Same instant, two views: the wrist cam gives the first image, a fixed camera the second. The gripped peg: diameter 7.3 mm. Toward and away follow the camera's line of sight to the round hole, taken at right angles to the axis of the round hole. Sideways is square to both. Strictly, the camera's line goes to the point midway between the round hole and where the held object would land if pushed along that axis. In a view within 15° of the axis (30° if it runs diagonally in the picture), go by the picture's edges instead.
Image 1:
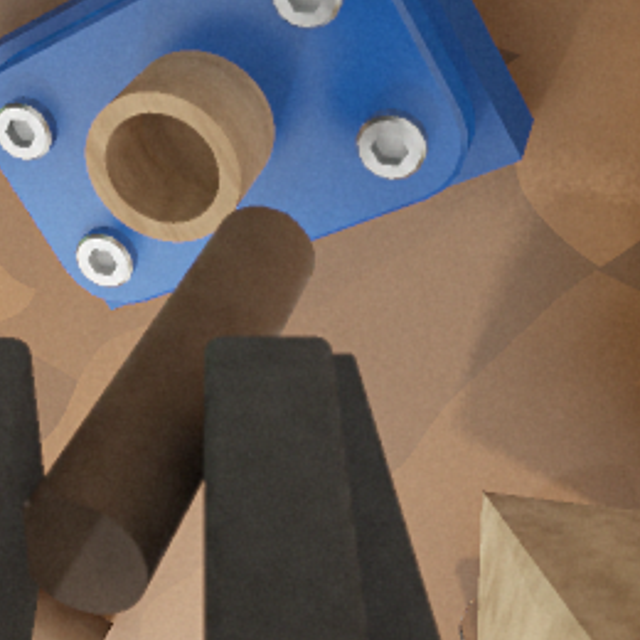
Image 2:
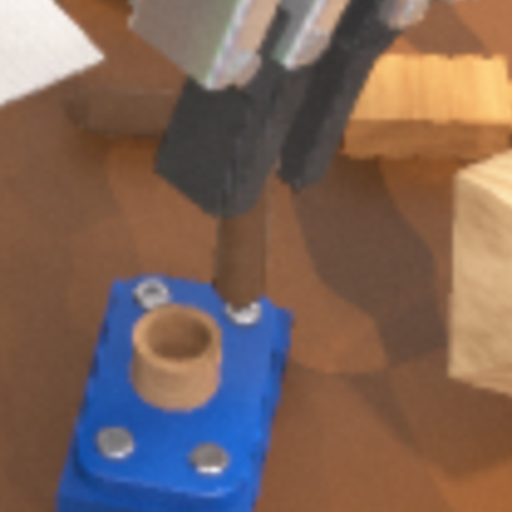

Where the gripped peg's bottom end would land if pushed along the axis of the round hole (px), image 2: [236, 310]
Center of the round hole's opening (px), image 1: [161, 169]
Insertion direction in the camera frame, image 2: [-0.01, 0.69, 0.72]
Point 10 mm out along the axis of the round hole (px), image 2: [181, 286]
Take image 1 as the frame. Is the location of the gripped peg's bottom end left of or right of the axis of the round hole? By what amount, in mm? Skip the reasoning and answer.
Right, 9.4 mm
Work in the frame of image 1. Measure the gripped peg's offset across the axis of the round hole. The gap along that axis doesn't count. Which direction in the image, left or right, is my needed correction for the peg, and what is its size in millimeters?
Left, 9.4 mm
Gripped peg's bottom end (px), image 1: [282, 222]
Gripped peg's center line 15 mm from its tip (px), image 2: [243, 231]
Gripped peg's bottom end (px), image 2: [236, 307]
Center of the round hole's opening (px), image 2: [177, 337]
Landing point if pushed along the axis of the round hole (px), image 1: [284, 218]
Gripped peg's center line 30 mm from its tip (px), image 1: [116, 496]
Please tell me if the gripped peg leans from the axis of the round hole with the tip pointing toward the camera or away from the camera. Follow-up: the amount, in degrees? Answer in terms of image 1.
0 degrees
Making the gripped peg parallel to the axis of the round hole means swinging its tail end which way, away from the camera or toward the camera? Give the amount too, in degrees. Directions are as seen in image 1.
0 degrees
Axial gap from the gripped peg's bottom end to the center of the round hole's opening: 0.5 mm
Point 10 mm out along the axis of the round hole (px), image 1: [106, 234]
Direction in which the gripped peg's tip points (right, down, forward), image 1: [0.35, -0.44, 0.83]
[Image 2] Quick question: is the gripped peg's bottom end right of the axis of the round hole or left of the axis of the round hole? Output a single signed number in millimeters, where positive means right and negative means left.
7.7
